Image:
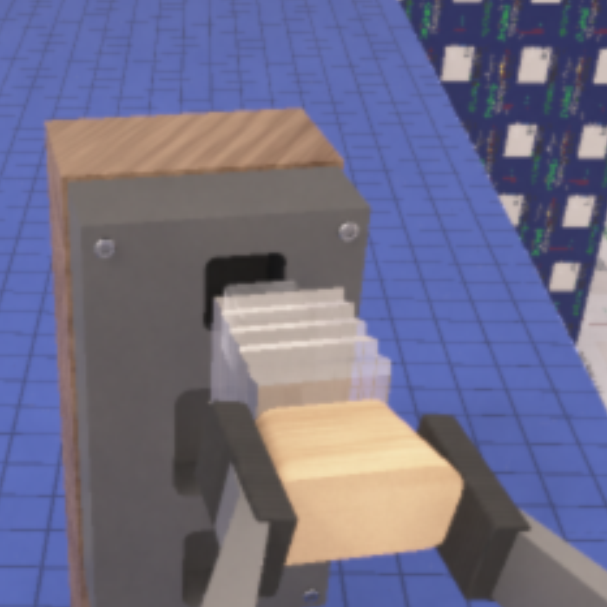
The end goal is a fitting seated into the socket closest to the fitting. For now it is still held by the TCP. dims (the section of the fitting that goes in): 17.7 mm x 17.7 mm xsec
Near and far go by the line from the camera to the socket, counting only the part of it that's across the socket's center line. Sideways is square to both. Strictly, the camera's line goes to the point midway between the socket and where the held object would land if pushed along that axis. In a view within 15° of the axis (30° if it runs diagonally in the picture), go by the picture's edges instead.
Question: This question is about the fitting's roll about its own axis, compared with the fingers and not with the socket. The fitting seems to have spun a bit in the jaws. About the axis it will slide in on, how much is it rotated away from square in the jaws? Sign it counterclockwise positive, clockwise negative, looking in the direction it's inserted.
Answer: 10°
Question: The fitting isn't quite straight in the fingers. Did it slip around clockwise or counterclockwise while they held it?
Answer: It slipped around counterclockwise, 10 degrees.
